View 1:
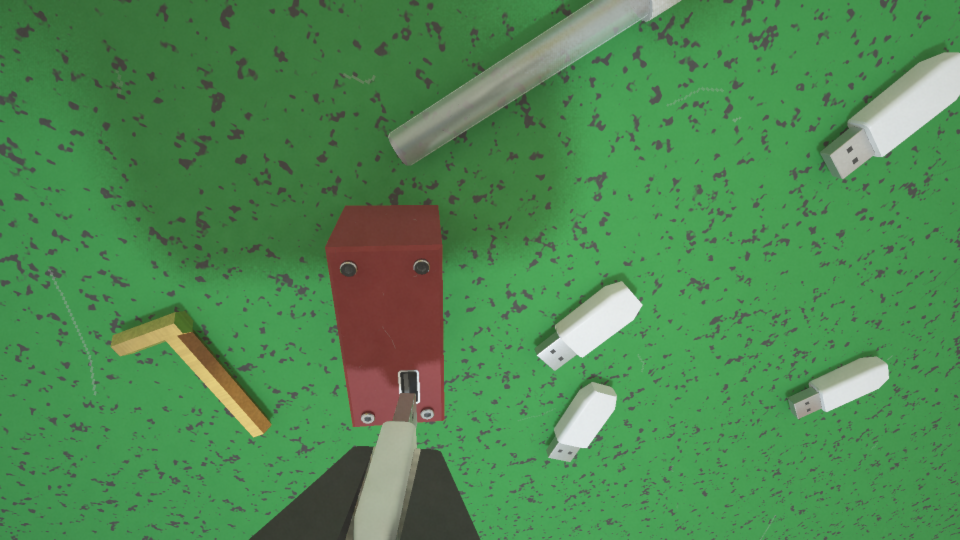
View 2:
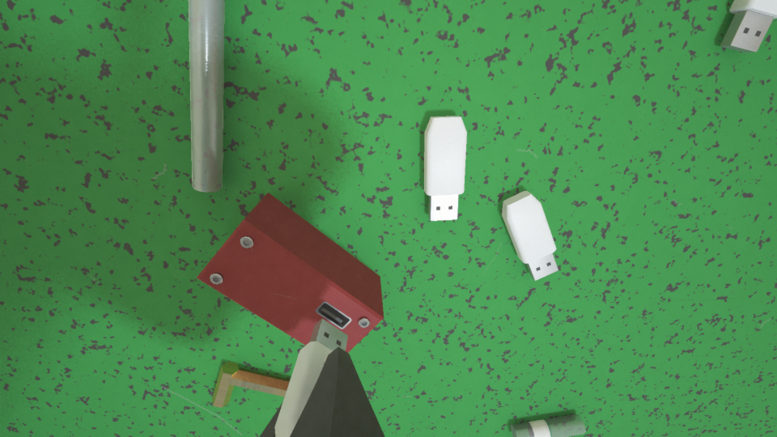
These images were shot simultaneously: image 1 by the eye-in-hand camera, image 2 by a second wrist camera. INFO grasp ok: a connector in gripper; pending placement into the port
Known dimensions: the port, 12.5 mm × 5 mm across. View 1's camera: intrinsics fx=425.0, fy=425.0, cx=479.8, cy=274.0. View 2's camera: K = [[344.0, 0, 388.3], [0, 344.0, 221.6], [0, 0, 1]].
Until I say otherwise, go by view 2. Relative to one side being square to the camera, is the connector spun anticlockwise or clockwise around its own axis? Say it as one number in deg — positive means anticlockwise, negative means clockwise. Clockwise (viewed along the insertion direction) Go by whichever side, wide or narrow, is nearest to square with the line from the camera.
-28

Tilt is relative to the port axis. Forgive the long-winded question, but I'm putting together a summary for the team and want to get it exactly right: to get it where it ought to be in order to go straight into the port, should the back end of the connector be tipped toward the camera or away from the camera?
Toward

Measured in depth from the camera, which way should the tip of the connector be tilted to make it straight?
Away from the camera
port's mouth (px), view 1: (409,387)
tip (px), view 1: (408,408)
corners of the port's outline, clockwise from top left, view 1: (399,372), (416,371), (418,401), (402,402)
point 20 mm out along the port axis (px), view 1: (407,439)
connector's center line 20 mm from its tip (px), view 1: (394,468)
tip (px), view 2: (331,330)
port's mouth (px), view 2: (333,315)
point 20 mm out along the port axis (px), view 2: (328,352)
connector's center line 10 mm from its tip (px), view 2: (326,352)
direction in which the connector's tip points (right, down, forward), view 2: [0.03, -0.47, 0.88]
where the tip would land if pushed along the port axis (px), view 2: (333,315)
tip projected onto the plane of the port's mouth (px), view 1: (409,386)
